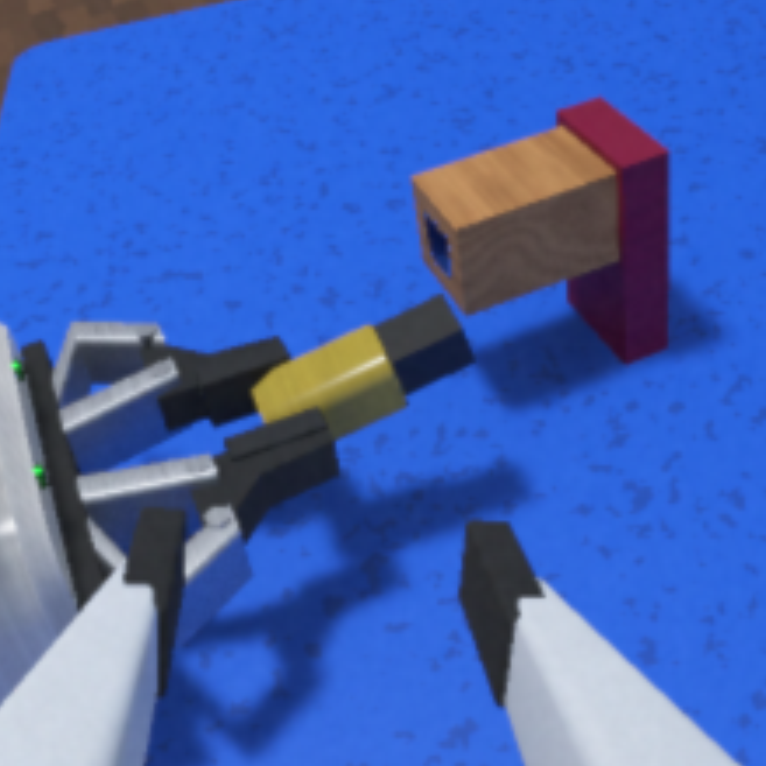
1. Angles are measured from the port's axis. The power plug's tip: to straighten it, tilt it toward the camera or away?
Away, by 11.2°.
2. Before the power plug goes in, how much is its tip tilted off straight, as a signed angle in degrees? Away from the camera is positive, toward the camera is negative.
-11.2°
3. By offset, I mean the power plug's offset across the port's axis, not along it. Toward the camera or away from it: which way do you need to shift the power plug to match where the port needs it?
Away
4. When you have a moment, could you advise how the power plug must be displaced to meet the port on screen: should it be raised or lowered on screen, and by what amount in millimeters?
Raised, 19 mm
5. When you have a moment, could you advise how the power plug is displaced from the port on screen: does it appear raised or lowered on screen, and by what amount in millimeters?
Lowered, 19 mm
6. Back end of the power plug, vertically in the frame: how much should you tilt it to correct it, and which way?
6.3°, up
